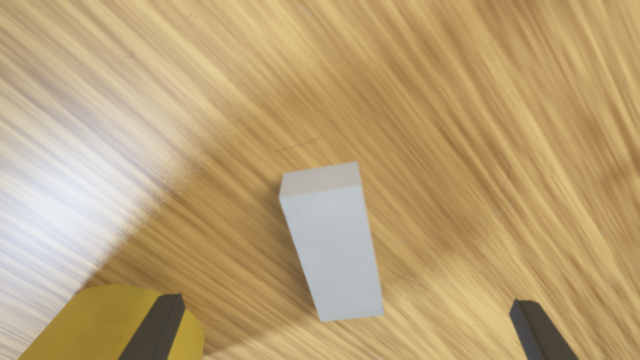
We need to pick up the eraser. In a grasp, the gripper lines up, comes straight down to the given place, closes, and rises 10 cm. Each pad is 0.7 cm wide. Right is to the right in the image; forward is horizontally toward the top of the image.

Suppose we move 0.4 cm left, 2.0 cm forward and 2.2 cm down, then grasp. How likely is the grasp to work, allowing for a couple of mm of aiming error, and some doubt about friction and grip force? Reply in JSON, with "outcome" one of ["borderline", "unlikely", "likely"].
{"outcome": "likely"}

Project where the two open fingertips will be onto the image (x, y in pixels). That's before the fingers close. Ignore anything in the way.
[180, 197] and [488, 200]

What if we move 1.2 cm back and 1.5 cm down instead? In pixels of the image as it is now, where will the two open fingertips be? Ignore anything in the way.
[204, 286] and [484, 291]

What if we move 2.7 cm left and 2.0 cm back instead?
[111, 340] and [405, 346]
